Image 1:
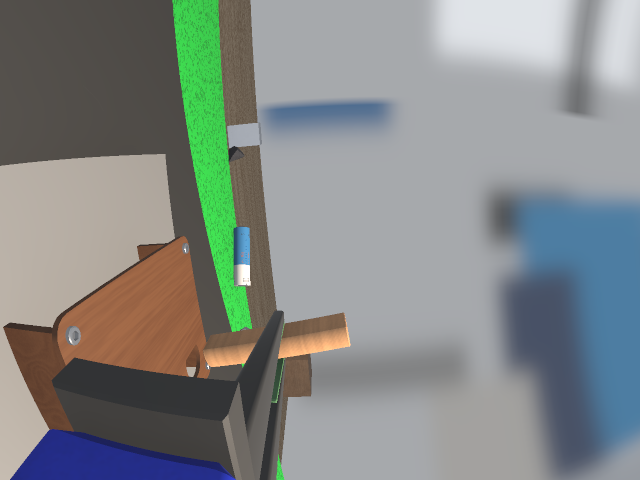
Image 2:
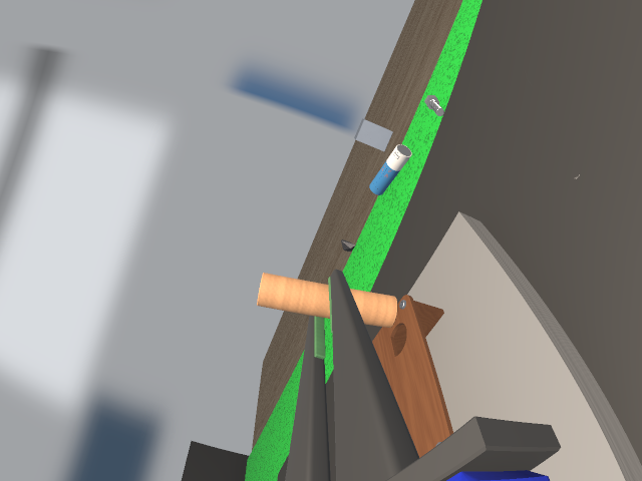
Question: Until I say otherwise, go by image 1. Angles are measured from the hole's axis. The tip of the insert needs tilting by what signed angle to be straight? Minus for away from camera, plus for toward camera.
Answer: +5°
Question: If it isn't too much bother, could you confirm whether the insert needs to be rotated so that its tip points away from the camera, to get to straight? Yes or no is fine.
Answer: No
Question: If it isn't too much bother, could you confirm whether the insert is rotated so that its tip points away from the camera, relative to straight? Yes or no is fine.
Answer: Yes
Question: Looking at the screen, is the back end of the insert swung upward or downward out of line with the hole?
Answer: upward
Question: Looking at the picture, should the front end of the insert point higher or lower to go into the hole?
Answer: higher
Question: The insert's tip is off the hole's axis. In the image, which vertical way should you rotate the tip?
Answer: Up
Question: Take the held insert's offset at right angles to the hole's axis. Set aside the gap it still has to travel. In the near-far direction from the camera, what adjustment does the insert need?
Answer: Move it nearer the camera.
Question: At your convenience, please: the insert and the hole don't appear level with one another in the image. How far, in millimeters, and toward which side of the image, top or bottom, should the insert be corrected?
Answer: Toward the bottom, 5.4 mm
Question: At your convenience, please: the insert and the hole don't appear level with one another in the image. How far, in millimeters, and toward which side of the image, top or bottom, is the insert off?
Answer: Toward the top, 5.4 mm
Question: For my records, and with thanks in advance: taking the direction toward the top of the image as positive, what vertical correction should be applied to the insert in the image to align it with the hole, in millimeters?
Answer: -5.4 mm
